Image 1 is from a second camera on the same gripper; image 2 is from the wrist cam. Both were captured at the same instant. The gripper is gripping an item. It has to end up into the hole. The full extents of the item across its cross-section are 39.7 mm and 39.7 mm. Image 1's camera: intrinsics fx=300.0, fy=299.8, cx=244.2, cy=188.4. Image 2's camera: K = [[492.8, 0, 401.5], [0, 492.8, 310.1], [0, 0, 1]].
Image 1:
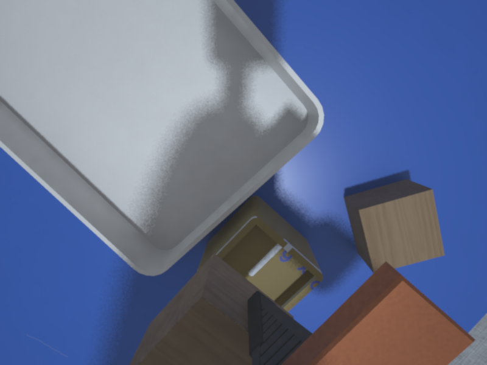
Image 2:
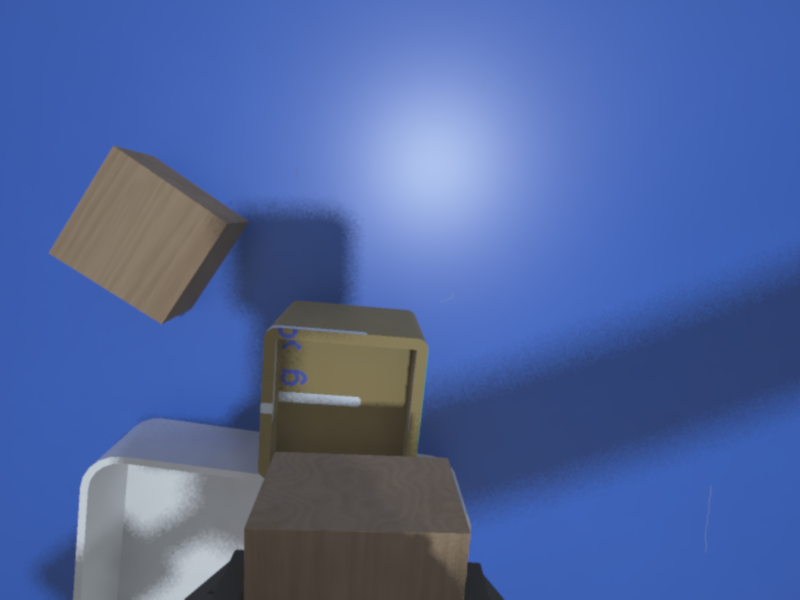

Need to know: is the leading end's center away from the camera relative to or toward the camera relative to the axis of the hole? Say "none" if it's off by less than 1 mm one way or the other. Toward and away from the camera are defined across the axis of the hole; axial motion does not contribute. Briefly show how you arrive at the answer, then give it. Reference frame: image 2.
Image 2: leading end at [358, 531], hole at [342, 410]
Image 1: leading end at [221, 319], hole at [258, 279]
Let g be the gap along the axis, d the offset away from image 2's camera, and s the offset to the right in image 2
s ≈ 7.3 mm
In image 2 it looks 27.4 mm out along the axis: 0.39 g + 0.92 d - 0.06 s = 27.4
In image 1 it looks 14.7 mm out along the axis: 0.5 g - 0.62 d + 0.61 s = 14.7
Solving: g = 38.0 mm, d = 14.1 mm
=> Away
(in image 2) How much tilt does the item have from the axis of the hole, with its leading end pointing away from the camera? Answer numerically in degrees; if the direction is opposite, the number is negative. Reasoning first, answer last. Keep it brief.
Leading end at [358, 531]
20 mm back along its center line: [355, 595]
If it were straight, that would be at [355, 595]
The difference has a component of 0.0 px away from the camera
At about 4.39 px/mm, that's 0.0 / 4.39 = 0.0 mm
Its rear end leans asin(0.0 / 20) = 0° that way
=> 0
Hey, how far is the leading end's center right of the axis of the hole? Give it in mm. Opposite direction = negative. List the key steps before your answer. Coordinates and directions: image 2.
Leading end at [358, 531], hole at [342, 410]
Gap along the axis ≈ 38.2 mm
Pushed straight in, it lands at [361, 454]
Its miss has a component of 23.6 px right
Scale that way ≈ 3.23 px/mm
Offset = 23.6 / 3.23 = 7.3 mm
=> 7.3
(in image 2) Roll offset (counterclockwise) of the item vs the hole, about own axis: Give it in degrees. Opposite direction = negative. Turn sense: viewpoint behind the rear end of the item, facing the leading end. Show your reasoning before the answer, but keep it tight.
Across its leading end, its midline runs from [273, 529] to [440, 533]
Matched to the hole, that would run from [273, 527] to [440, 535]
So it's rolled about 2° counterclockwise
=> 2
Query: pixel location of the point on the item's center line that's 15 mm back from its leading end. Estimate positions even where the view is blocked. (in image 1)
[216, 348]
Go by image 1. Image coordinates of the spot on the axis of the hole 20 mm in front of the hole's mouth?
[258, 302]
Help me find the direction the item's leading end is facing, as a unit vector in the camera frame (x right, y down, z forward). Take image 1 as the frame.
[0.02, -0.23, 0.97]
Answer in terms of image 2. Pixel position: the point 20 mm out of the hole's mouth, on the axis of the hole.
[337, 440]
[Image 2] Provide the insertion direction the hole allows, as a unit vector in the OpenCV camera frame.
[-0.06, -0.20, 0.98]
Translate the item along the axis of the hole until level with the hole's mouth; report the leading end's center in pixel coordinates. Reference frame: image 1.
[228, 271]
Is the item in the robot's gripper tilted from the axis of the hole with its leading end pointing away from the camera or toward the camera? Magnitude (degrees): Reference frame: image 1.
0 degrees
